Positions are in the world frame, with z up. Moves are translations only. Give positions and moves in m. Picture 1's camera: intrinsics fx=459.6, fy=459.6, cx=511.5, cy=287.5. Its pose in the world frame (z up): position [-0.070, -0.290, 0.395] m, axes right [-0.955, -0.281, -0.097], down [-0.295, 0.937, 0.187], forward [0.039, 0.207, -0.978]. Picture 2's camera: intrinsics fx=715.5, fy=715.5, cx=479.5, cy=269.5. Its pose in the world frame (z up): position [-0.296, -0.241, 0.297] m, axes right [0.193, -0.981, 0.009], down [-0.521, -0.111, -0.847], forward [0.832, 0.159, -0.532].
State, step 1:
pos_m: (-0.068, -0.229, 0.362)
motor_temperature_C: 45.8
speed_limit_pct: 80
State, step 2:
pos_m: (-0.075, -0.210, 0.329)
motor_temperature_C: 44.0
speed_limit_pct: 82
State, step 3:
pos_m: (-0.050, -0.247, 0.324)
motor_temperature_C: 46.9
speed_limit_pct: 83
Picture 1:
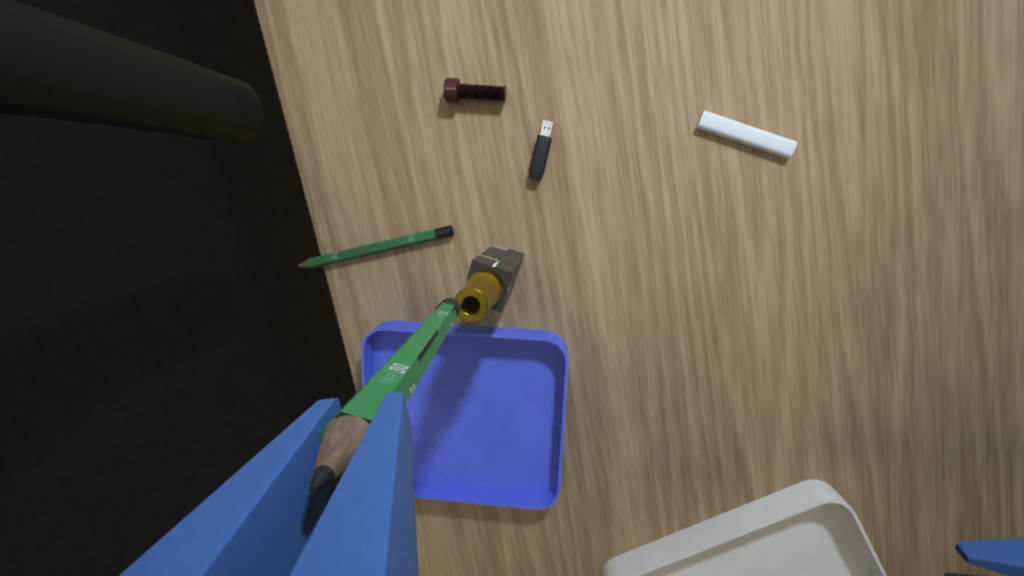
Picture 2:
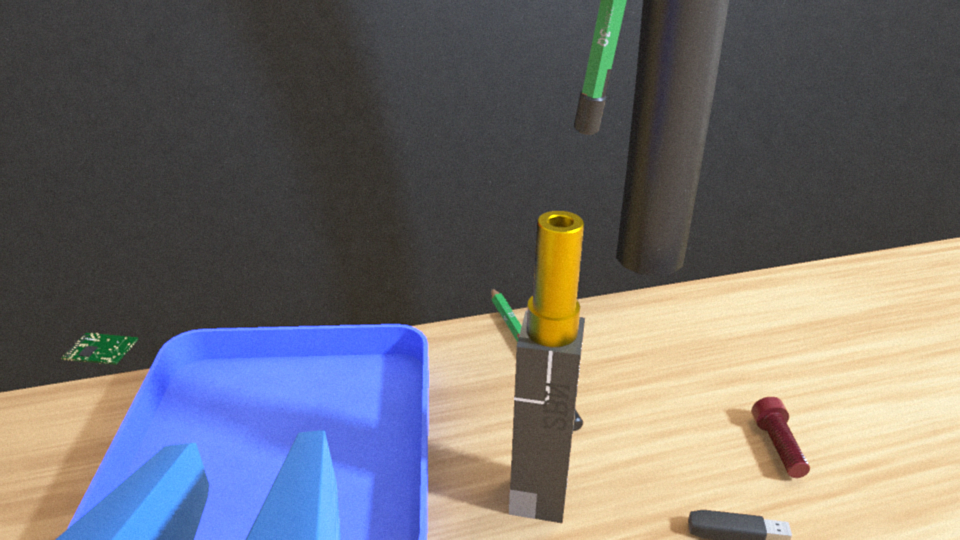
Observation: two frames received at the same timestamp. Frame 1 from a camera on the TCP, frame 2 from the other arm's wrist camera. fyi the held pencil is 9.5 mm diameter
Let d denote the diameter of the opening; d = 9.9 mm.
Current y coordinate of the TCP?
-0.247
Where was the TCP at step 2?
(-0.075, -0.210, 0.329)
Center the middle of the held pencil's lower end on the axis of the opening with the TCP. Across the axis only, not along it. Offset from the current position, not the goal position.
(-0.004, 0.006, 0.000)
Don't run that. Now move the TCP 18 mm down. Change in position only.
(0.000, 0.000, -0.018)
